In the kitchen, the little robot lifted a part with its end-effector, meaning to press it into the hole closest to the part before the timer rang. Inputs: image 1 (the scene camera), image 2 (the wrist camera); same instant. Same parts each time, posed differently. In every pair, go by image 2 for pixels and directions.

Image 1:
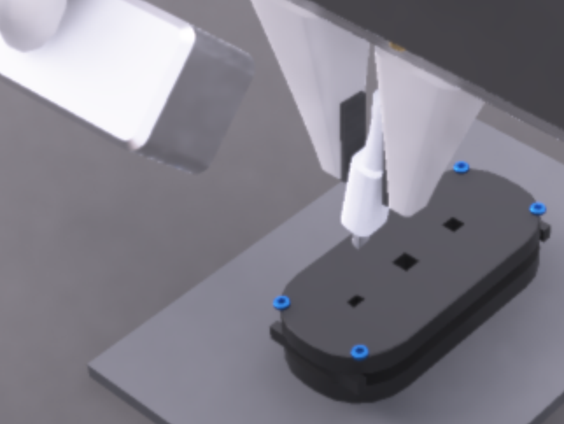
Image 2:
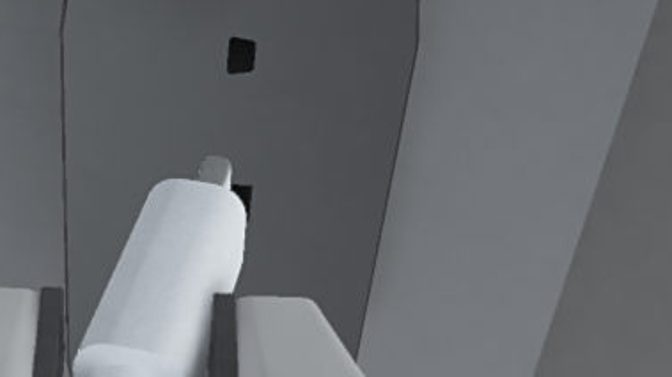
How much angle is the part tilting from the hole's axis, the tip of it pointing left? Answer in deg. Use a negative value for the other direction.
-14
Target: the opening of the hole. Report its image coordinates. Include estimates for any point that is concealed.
(241, 56)

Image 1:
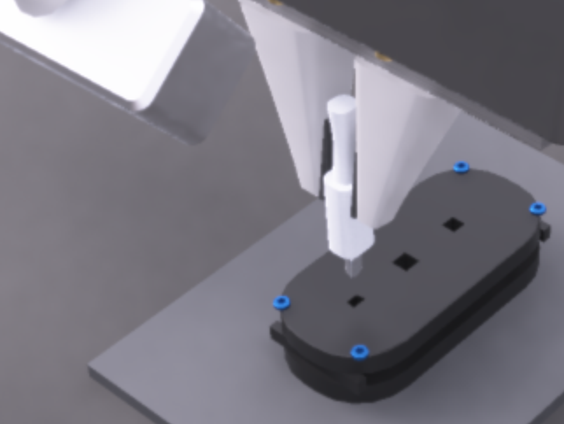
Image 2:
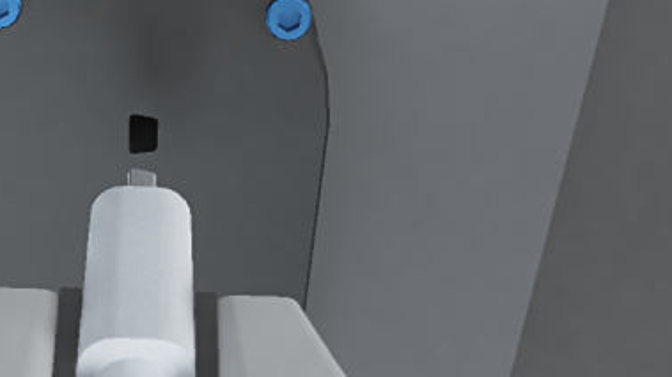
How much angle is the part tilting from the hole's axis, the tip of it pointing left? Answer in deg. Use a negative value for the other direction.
0
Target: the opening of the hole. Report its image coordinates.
(143, 134)

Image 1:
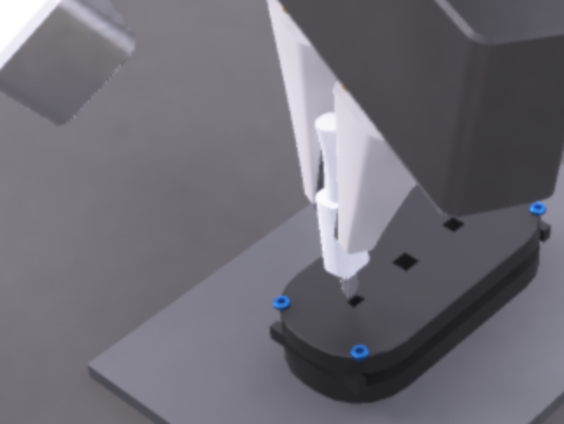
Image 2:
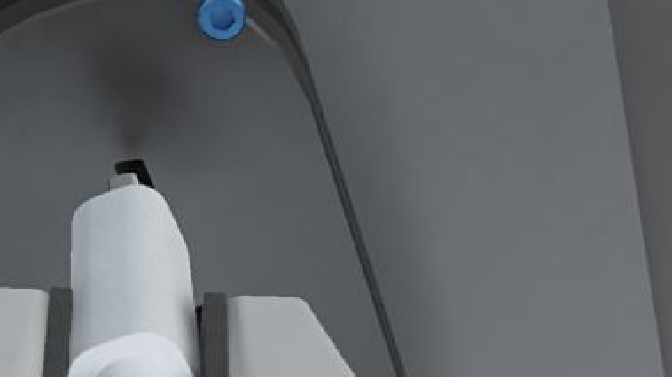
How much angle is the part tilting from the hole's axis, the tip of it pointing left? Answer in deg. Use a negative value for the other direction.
3
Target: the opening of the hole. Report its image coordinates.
(135, 178)

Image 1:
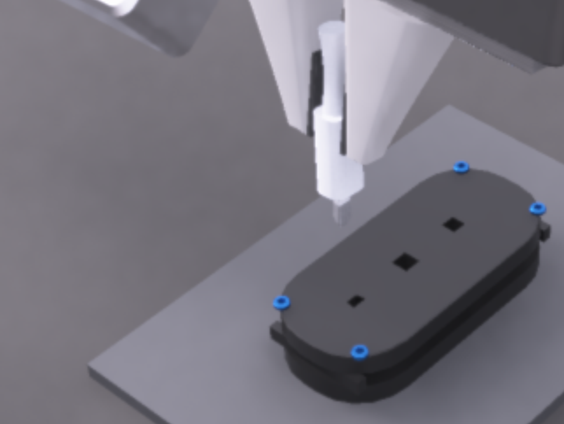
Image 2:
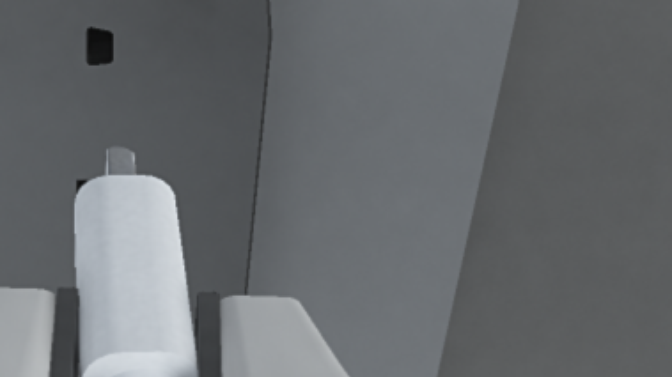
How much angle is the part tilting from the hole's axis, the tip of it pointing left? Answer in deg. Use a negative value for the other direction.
5
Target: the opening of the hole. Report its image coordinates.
(99, 47)
